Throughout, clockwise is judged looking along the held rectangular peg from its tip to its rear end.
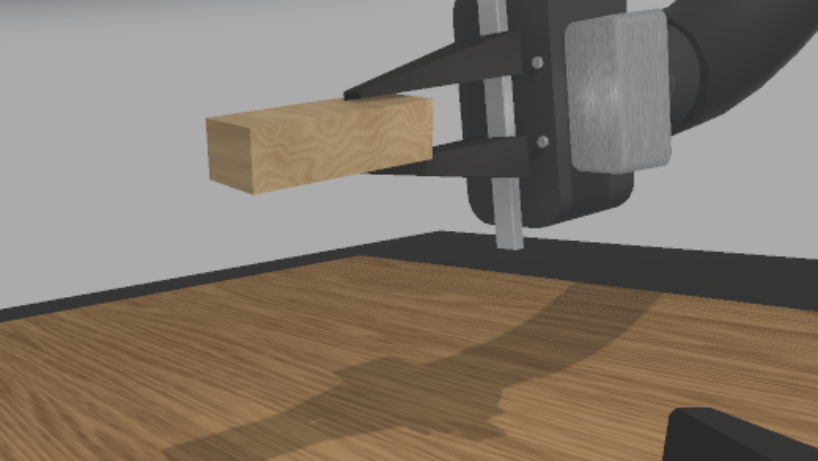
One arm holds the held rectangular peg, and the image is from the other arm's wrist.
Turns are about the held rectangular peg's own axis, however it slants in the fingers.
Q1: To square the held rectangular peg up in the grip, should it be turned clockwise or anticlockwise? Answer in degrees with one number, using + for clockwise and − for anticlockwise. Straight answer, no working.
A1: -9
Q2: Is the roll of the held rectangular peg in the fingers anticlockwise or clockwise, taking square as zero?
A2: Clockwise
